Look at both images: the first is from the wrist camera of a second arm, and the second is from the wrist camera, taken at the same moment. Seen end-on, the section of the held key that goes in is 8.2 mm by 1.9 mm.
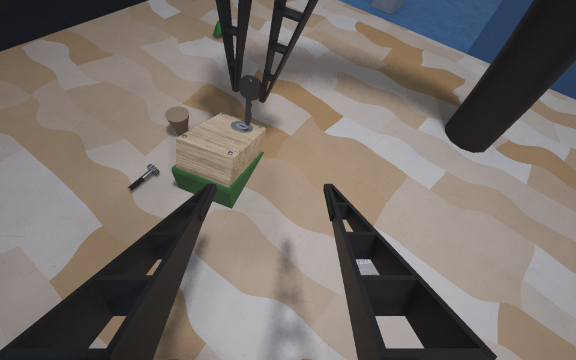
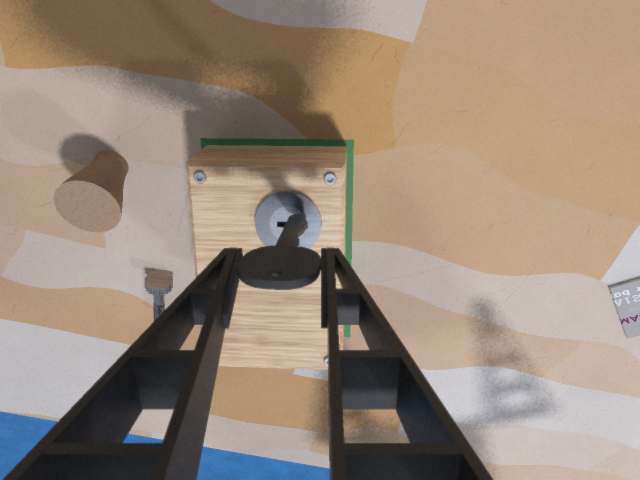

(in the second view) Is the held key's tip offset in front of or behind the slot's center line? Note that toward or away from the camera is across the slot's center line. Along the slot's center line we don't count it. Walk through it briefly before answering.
The second view: tip at [301, 215], slot at [288, 224]
The first view: tip at [248, 125], slot at [242, 126]
Let g be the gap along the axis, d the offset away from the second view's camera, and s the offset to the right in the second view
s ≈ 3.8 mm
In the second view it looks -4.8 mm out along the axis: 0.33 g + 0.94 d - 0.02 s = -4.8
In the first view it looks 1.9 mm out along the axis: 0.91 g - 0.32 d - 0.26 s = 1.9
Solving: g = 1.3 mm, d = -5.5 mm
Answer: in front
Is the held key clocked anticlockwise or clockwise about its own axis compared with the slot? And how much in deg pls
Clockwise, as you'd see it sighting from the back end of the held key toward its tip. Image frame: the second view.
0°
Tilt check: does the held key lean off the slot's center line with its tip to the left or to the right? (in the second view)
right
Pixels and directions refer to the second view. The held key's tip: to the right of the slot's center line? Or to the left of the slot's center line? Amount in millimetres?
right, 3.8 mm
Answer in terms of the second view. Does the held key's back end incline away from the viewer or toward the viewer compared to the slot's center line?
away
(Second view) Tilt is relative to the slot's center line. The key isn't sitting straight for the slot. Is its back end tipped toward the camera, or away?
Away
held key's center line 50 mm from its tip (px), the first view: [251, 81]
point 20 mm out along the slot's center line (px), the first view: [244, 109]
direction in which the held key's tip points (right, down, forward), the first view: [-0.15, 0.79, 0.59]
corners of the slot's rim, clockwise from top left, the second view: [276, 221], [299, 221], [299, 227], [276, 227]
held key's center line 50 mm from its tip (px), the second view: [275, 276]
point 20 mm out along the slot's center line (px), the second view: [281, 242]
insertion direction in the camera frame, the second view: [0.06, -0.34, 0.94]
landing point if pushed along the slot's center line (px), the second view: [301, 214]
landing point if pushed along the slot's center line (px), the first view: [247, 126]
